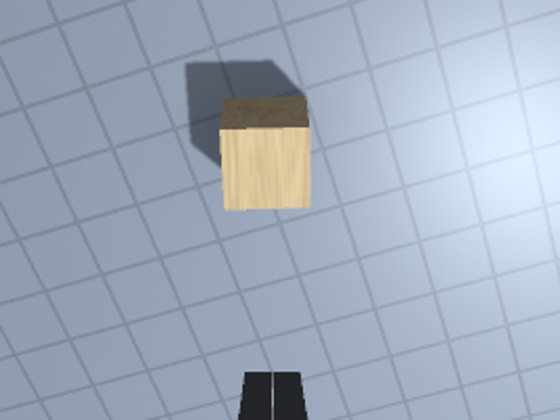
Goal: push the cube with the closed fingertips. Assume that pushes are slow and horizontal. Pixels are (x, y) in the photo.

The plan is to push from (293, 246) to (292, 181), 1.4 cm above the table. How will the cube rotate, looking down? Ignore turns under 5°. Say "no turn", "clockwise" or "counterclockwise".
counterclockwise
